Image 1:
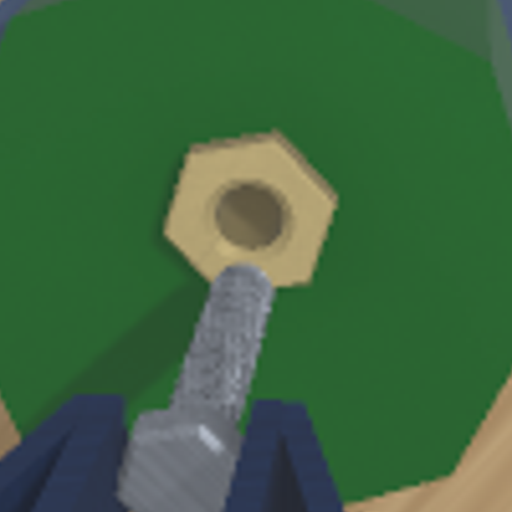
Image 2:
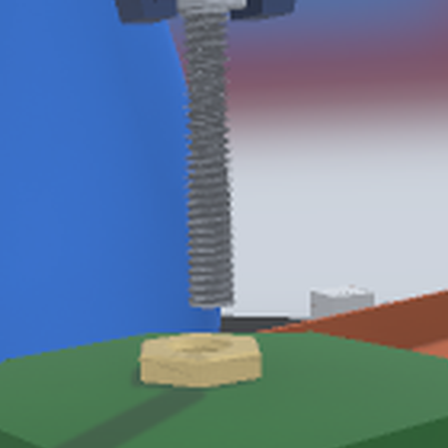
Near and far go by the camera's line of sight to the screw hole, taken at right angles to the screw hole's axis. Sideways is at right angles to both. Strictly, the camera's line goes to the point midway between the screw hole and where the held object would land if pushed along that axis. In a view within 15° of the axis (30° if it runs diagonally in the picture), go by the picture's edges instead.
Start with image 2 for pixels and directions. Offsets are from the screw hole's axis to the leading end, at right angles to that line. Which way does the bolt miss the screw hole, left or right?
right

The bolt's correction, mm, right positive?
-2 mm

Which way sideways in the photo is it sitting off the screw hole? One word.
right

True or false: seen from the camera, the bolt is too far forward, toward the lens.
True

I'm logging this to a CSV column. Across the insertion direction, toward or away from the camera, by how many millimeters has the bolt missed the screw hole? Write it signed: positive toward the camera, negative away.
5
